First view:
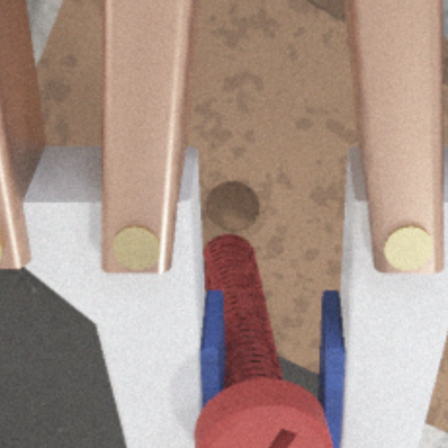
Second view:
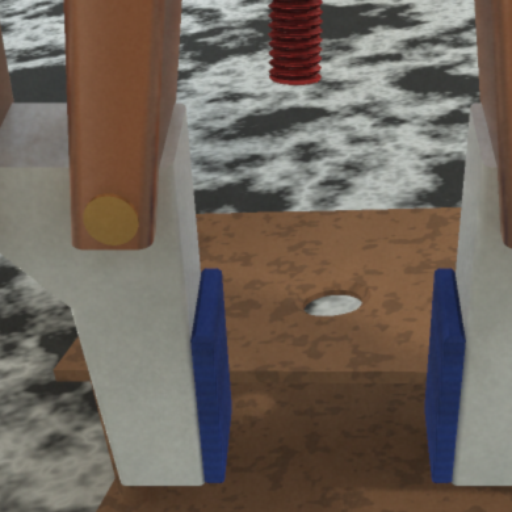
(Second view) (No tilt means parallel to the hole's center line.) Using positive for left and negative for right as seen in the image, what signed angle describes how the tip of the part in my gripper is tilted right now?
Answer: 7°
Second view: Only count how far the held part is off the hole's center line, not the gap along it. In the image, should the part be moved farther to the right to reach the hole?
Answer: Yes
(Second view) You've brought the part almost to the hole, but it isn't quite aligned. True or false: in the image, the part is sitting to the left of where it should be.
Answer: True
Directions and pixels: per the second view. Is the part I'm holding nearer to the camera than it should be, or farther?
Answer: It's farther than it should be.
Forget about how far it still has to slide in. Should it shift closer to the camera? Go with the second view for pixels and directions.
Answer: Yes
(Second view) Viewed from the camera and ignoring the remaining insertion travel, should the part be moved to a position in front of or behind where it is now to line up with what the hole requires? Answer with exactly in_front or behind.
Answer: in_front
